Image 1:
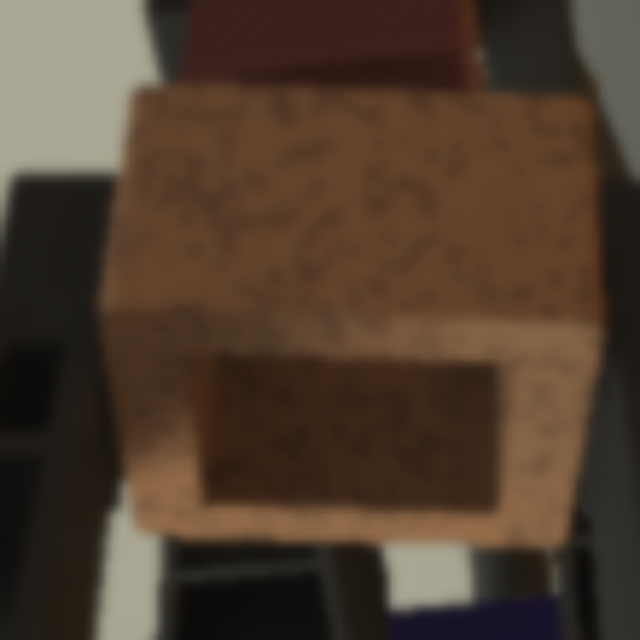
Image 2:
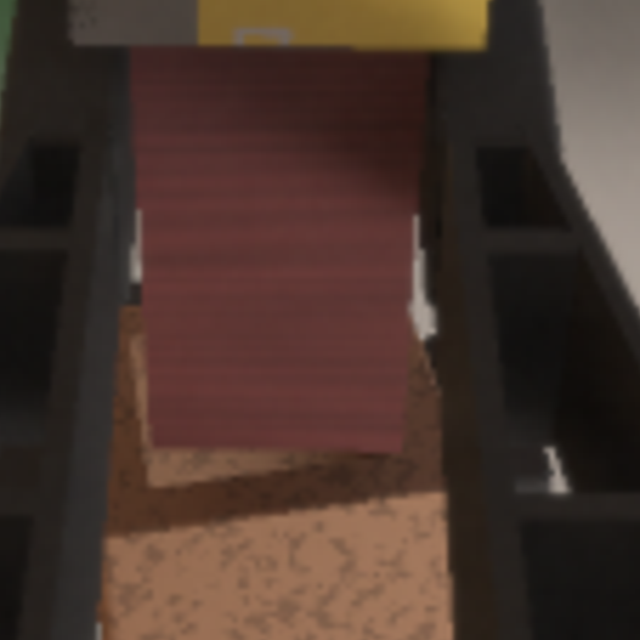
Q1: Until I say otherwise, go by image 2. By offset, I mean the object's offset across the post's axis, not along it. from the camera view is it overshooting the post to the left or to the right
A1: to the left

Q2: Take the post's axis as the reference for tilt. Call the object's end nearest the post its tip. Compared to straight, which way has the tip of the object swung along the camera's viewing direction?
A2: Away from the camera

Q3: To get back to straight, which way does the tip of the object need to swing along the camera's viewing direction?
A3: Toward the camera

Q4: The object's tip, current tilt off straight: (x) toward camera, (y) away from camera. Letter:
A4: y

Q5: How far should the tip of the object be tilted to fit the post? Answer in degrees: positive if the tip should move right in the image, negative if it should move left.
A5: +3°

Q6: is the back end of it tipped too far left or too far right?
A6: right
